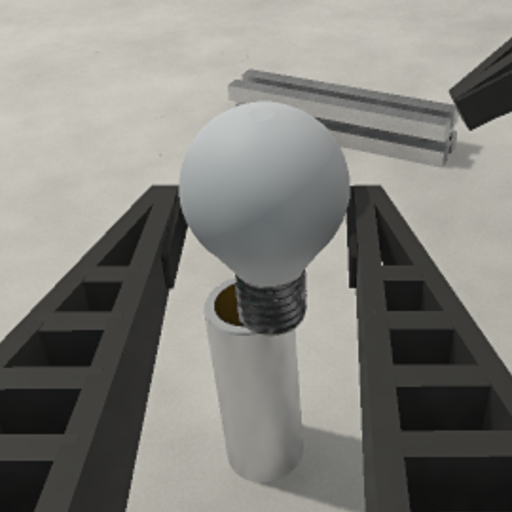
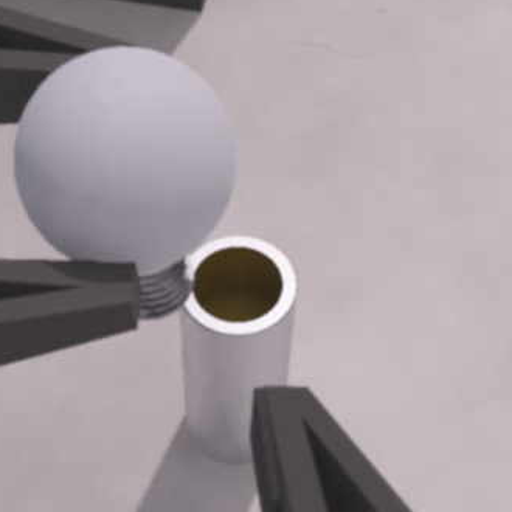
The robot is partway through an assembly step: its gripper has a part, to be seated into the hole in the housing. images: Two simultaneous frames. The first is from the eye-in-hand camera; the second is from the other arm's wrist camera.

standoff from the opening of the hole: 9 mm
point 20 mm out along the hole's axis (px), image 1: (240, 231)
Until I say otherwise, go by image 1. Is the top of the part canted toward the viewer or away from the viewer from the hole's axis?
toward
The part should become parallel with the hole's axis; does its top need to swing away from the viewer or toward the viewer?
away
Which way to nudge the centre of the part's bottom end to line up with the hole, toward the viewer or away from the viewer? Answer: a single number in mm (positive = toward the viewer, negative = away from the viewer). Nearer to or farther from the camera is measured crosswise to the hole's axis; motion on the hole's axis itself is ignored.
-14
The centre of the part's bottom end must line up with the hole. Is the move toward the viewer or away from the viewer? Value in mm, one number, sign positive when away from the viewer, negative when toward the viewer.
14
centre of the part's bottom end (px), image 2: (151, 285)
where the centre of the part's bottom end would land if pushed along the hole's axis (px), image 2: (154, 315)
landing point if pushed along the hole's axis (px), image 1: (275, 344)
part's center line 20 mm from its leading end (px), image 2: (135, 212)
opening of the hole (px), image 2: (237, 284)
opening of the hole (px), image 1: (248, 302)
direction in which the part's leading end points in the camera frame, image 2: [0.12, 0.44, 0.89]
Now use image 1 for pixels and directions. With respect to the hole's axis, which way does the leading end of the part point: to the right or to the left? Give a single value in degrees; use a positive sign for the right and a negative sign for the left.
-1
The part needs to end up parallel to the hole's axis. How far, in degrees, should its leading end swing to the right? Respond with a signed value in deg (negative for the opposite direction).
1
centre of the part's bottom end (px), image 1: (272, 312)
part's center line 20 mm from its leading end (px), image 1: (268, 237)
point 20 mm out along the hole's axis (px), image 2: (239, 212)
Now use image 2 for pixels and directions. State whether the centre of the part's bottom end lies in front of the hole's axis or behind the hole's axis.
in front
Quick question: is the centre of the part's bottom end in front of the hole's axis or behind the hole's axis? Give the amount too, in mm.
5 mm in front
